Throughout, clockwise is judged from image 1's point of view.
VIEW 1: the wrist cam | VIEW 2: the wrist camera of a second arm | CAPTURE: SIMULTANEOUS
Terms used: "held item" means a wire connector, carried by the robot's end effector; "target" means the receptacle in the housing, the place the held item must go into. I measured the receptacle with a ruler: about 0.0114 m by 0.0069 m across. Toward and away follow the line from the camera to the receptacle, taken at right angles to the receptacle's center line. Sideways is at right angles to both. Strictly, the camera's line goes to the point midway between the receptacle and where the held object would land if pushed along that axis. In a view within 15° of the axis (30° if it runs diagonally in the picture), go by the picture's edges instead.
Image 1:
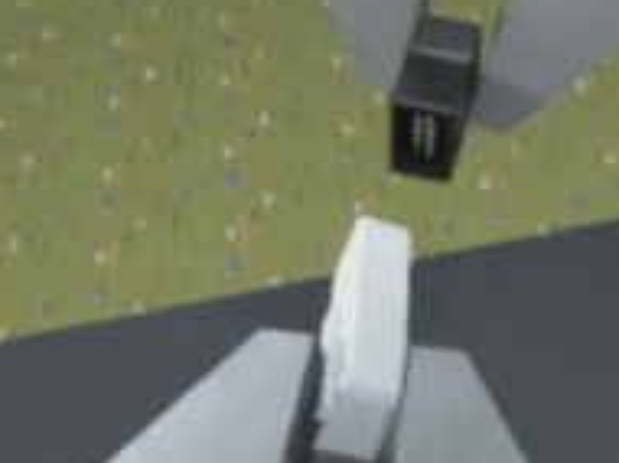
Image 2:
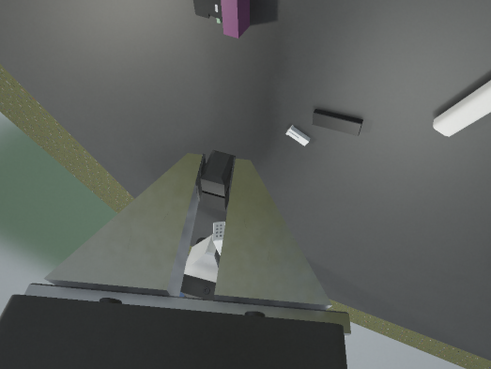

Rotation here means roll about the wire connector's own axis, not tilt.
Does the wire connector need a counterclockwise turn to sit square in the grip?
yes
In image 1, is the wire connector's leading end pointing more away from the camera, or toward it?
away
